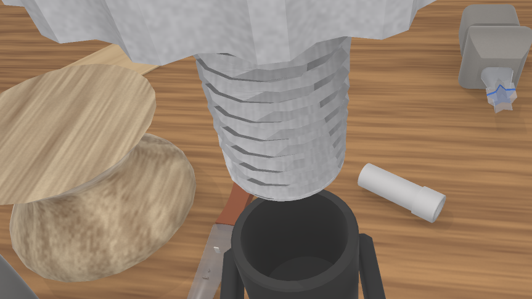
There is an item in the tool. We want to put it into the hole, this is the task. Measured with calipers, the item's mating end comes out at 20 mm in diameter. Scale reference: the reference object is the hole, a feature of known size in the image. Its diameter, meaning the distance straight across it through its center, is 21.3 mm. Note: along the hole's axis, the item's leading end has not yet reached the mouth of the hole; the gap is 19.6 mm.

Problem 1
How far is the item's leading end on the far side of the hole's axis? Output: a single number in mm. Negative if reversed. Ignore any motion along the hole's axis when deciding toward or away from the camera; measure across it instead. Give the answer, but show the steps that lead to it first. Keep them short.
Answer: Tip at (286, 154), hole at (294, 232)
Gap along the axis ≈ 19.6 mm
Pushed straight in, it lands at (297, 225)
Its miss has a component of 6.3 px farther from the camera
Scale that way ≈ 4.13 px/mm
Offset = 6.3 / 4.13 = 1.5 mm
Answer: 1.5

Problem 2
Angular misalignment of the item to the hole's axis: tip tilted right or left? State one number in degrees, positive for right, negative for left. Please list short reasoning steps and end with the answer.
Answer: Tip at (286, 154)
20 mm back along its center line: (273, 53)
If it were straight, that would be at (268, 46)
The difference has a component of 3.5 px right
At about 7.72 px/mm, that's 3.5 / 7.72 = 0.5 mm
Its back end leans asin(0.5 / 20) = 1° that way, so its tip points left
Answer: -1

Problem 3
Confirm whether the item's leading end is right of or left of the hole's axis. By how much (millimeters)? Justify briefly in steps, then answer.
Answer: Tip at (286, 154), hole at (294, 232)
Gap along the axis ≈ 19.6 mm
Pushed straight in, it lands at (297, 225)
Its miss has a component of 4.9 px right
Scale that way ≈ 5.08 px/mm
Offset = 4.9 / 5.08 = 1.0 mm
Answer: right, 1.0 mm

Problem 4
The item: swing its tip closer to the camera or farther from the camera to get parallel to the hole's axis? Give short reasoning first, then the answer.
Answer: Tip at (286, 154)
20 mm back along its center line: (273, 53)
If it were straight, that would be at (268, 46)
The difference has a component of 7.5 px closer to the camera
At about 4.09 px/mm, that's 7.5 / 4.09 = 1.8 mm
Its back end leans asin(1.8 / 20) = 5° that way, so its tip points farther from the camera
Answer: closer

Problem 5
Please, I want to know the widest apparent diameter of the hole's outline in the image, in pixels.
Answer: 109 px

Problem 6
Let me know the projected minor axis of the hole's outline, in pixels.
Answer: 89 px

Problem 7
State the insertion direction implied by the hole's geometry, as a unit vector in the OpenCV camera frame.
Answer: [0.09, 0.67, 0.73]

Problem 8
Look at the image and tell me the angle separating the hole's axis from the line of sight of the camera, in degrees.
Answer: 36°

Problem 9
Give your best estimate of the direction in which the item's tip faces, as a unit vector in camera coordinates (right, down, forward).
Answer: [0.05, 0.61, 0.79]

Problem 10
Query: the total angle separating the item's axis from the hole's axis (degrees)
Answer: 5°
